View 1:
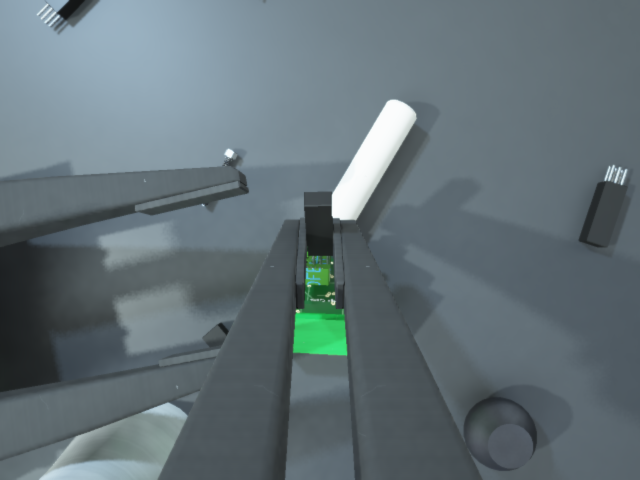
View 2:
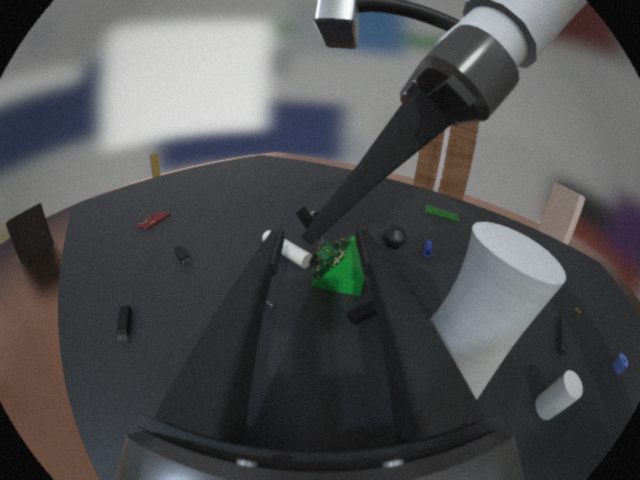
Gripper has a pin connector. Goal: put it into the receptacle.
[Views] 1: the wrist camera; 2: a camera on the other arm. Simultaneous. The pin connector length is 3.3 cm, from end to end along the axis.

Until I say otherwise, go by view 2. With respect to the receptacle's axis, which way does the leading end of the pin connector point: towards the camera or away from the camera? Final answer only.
away

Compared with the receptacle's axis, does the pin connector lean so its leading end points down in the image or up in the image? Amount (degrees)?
down, 13°

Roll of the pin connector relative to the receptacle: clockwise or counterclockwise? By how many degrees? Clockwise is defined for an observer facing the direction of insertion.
counterclockwise, 4°

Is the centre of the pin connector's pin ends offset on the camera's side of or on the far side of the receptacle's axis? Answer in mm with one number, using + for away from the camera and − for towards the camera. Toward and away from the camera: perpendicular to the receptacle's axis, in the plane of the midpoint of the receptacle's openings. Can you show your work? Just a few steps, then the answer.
View 2: leading end at (323, 244), receptacle at (321, 247)
View 1: leading end at (321, 260), receptacle at (313, 259)
Let g be the gap along the axis, d the offset away from view 2's camera, and s the offset downward in view 2
s ≈ -2.6 mm
In view 2 it looks 1.0 mm out along the axis: 0.98 g + 0.19 d = 1.0
In view 1 it looks 2.7 mm across the axis (right is positive): 0.91 d - 0.42 s = 2.7
Solving: g = 0.7 mm, d = 1.8 mm
Final answer: 1.8
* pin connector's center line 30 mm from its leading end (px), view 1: (318, 204)
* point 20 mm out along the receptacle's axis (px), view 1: (312, 213)
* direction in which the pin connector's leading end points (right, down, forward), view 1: [0.03, 0.62, 0.78]
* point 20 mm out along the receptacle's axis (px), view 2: (302, 229)
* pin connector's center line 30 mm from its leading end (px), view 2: (302, 212)
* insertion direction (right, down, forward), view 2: [0.72, 0.67, 0.16]
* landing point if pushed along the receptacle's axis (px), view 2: (323, 244)
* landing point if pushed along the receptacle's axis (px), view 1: (321, 262)

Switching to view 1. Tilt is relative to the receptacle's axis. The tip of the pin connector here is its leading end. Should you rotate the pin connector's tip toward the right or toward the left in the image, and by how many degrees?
Toward the left, 2°

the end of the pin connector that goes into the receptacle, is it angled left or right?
right
